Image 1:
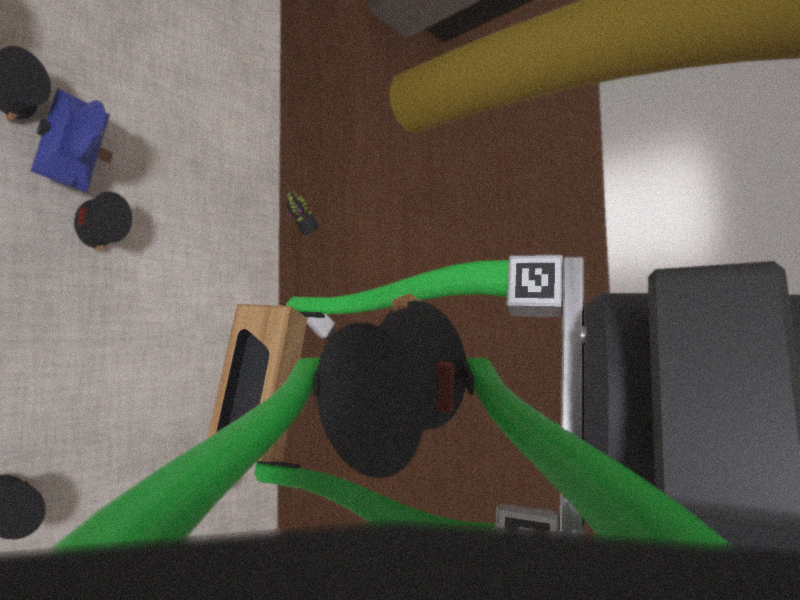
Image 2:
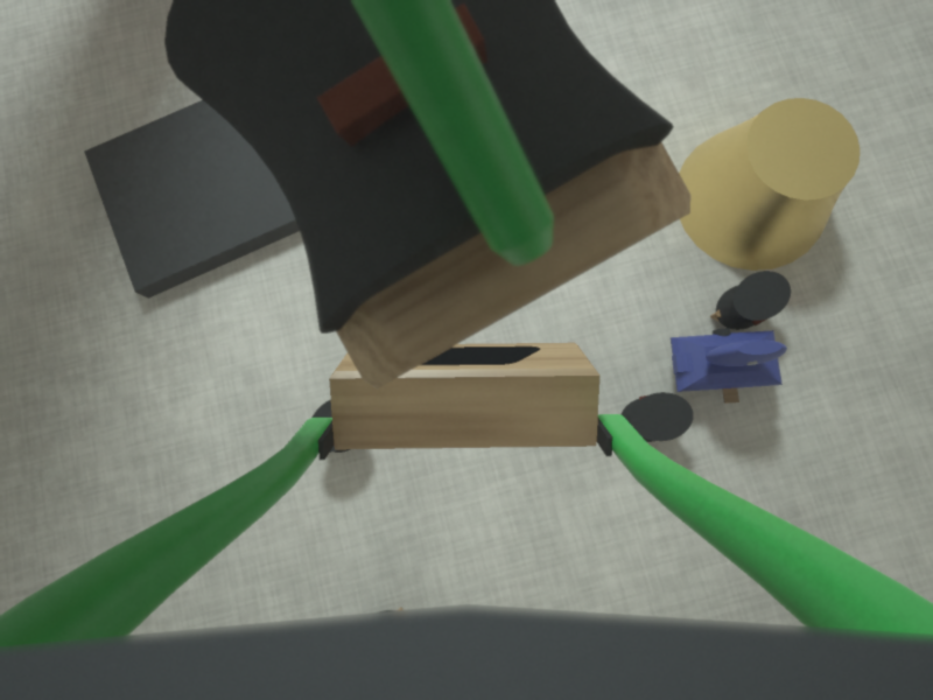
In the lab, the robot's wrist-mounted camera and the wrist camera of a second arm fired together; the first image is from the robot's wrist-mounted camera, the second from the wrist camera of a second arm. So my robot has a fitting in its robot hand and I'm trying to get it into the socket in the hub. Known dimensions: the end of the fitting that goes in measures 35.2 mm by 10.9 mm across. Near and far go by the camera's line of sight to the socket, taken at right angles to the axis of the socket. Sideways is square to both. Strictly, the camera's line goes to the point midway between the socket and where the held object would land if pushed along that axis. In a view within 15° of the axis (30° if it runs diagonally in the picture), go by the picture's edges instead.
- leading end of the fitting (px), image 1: (428, 359)
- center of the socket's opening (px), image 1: (245, 384)
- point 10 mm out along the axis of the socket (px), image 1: (229, 379)
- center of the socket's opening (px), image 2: (452, 355)
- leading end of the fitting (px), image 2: (528, 304)
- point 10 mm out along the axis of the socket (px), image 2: (451, 308)
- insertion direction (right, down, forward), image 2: [0.01, 0.96, 0.27]
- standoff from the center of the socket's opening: 24 mm
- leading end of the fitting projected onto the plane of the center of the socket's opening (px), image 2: (523, 543)
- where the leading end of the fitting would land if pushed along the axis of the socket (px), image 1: (440, 375)
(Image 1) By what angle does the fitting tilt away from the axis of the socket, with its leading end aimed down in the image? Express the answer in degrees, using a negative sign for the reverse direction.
-31.9
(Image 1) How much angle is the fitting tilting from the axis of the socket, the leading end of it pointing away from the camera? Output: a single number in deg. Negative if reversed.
-3.0
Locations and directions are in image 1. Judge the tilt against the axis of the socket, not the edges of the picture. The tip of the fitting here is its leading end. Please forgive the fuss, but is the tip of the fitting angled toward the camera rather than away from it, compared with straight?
Yes
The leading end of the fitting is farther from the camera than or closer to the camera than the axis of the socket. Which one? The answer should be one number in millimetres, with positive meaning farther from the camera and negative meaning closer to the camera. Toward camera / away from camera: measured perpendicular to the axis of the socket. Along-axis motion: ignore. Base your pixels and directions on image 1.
-59
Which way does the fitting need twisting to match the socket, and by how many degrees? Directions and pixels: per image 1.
Counterclockwise, 3.0°
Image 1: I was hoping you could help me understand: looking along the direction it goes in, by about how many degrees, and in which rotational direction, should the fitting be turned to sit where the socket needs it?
3.0° counterclockwise
